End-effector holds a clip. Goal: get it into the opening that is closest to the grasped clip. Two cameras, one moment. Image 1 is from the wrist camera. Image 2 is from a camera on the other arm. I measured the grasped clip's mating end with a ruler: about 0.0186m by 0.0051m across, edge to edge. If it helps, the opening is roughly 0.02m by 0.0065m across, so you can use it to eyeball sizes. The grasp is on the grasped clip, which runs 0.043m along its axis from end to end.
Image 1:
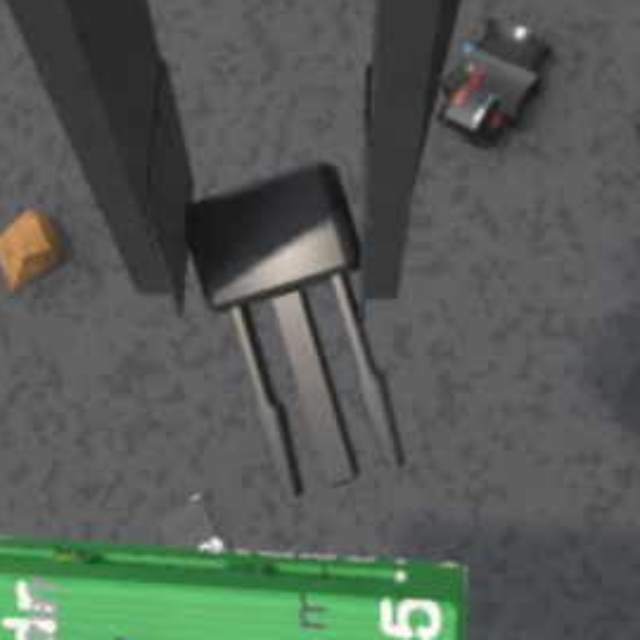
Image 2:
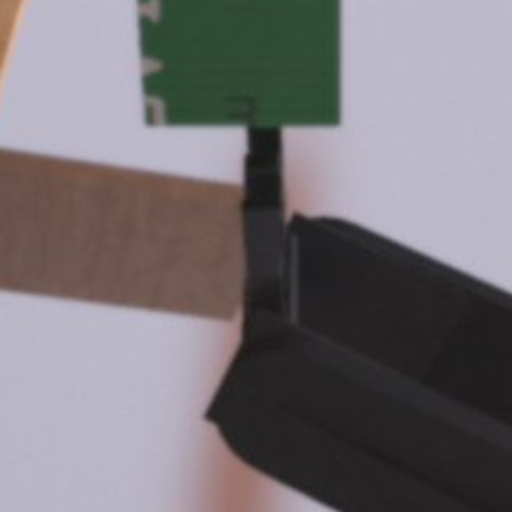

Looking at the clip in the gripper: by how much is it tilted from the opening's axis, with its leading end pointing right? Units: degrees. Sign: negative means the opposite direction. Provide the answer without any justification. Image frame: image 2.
-2
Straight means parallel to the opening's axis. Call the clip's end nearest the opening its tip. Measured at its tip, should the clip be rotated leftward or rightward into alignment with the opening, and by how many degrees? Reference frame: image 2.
Rightward, 2°
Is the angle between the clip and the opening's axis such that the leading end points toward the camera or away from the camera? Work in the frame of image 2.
Toward
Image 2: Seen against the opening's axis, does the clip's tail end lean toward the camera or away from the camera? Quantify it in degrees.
Away, 18°
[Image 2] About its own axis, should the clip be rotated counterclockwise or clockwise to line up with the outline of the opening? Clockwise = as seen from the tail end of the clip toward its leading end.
Counterclockwise
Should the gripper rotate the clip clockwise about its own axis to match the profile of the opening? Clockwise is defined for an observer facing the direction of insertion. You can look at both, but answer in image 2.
No
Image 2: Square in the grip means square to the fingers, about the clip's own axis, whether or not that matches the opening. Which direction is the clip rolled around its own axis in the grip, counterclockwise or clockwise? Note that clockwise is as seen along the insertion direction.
Clockwise
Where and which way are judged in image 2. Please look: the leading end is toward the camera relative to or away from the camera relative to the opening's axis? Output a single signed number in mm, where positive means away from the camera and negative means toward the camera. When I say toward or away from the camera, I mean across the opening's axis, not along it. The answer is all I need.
-1.5
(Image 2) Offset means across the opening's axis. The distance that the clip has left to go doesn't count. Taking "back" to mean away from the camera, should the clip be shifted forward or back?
back
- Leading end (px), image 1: (345, 482)
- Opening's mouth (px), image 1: (335, 573)
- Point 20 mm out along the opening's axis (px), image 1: (338, 427)
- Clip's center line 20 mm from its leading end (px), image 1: (303, 341)
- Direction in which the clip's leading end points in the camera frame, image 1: [0.29, 0.95, -0.07]
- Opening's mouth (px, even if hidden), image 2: (248, 67)
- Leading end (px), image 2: (262, 160)
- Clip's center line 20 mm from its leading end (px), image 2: (268, 256)
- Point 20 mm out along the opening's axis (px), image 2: (252, 202)
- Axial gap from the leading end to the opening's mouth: 12.8 mm
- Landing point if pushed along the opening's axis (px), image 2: (260, 72)
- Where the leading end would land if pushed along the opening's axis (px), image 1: (343, 576)
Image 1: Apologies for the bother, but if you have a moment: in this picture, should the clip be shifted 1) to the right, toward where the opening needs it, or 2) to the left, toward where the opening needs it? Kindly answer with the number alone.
2
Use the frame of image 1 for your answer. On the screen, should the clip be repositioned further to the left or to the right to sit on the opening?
It should be repositioned further to the left.
